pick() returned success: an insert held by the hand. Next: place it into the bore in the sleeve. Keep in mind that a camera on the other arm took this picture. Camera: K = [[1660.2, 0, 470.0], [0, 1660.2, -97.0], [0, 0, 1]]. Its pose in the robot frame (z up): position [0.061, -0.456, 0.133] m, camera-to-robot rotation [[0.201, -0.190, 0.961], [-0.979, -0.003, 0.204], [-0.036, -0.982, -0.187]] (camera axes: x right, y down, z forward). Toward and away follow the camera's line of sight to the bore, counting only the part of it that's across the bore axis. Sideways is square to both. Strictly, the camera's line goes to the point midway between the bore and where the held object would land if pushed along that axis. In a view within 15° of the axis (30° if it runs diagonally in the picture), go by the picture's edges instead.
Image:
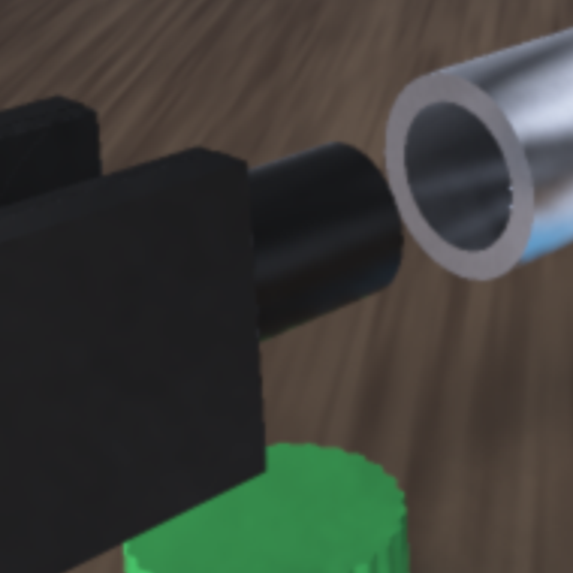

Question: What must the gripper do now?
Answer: It's lined up and straight, so push it straight in.

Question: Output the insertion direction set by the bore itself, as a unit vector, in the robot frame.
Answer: [0.84, -0.55, 0.00]

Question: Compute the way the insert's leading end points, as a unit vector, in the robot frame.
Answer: [0.84, -0.55, 0.00]

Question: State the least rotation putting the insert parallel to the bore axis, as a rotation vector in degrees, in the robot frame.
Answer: [0, 0, 0]
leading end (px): x=350, y=217
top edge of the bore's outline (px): x=429, y=104
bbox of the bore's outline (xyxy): [404, 101, 512, 250]
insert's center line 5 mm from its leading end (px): x=298, y=237
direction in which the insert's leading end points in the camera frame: [0.71, -0.16, 0.69]
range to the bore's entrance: 13.5 cm
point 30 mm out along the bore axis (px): x=141, y=296
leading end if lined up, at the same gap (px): x=349, y=217
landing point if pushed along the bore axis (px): x=457, y=176
